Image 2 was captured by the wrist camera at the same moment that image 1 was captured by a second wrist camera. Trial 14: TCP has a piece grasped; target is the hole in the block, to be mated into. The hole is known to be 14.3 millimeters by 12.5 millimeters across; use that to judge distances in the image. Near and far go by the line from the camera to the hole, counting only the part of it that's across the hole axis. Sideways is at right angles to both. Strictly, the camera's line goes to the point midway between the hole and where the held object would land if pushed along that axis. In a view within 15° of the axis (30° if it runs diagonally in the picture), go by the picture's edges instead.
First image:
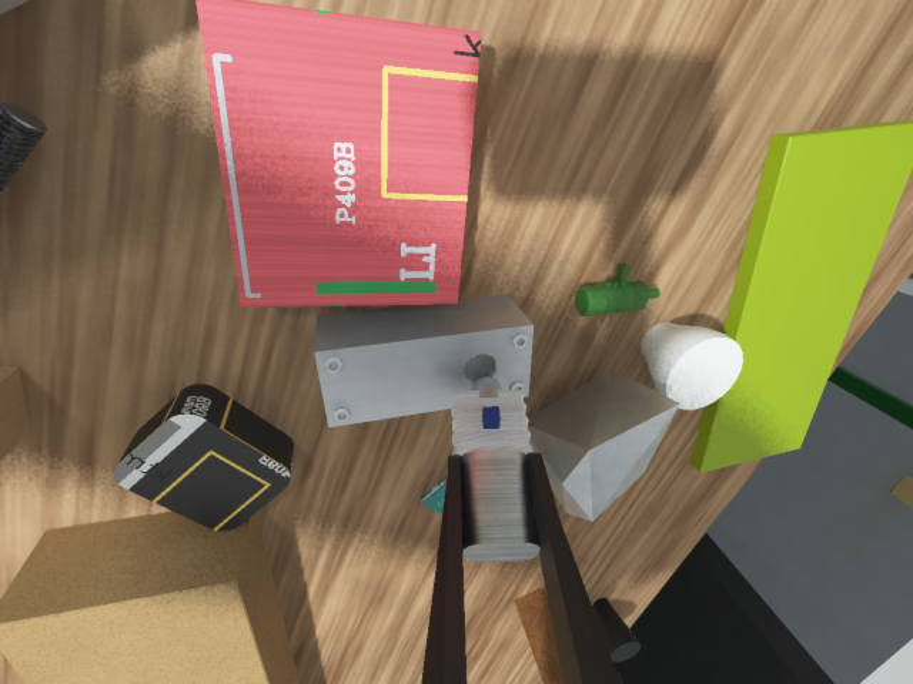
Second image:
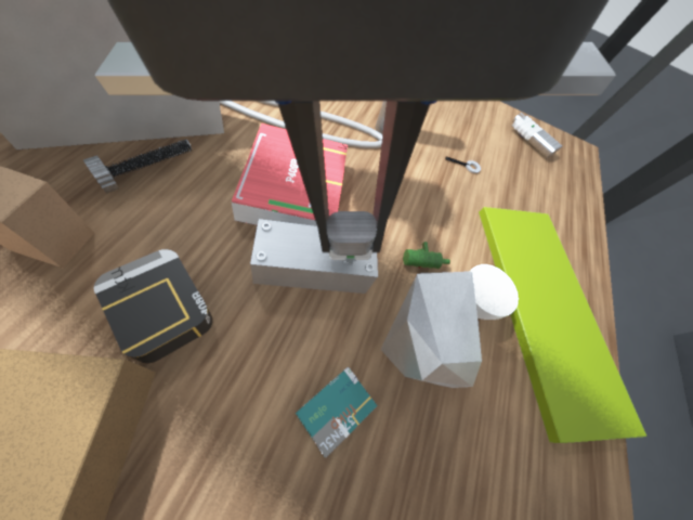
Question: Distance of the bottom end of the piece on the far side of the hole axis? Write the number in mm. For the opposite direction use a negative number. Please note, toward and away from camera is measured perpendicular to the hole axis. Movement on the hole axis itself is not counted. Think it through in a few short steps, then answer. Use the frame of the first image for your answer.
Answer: The first image: tip at [486, 386], hole at [480, 369]
The second image: tip at [350, 254], hole at [347, 251]
Let g be the gap along the axis, d the offset away from the first image's camera, and s the offset to the right in the first image
s ≈ -0.8 mm
In the first image it looks 6.5 mm out along the axis: 0.58 g + 0.81 d = 6.5
In the second image it looks -0.7 mm out along the axis: 0.52 g - 0.61 d + 0.59 s = -0.7
Solving: g = 4.9 mm, d = 4.5 mm
=> 4.5

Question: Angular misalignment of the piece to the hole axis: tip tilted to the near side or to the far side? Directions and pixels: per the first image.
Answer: near side

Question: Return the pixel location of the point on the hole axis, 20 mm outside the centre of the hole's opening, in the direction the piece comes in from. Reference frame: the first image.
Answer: [496, 400]

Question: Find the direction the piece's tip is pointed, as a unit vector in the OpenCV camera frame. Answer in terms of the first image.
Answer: [-0.02, -0.72, 0.69]

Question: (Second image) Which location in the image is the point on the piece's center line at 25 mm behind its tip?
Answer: [350, 245]

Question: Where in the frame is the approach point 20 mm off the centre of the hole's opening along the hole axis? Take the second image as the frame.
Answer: [354, 235]

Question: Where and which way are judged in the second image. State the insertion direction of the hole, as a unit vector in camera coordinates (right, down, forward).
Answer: [-0.21, 0.48, 0.85]

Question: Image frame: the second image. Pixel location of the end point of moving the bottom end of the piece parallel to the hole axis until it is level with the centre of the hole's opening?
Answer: [348, 257]

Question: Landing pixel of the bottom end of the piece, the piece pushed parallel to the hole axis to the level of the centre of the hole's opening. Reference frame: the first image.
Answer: [483, 379]
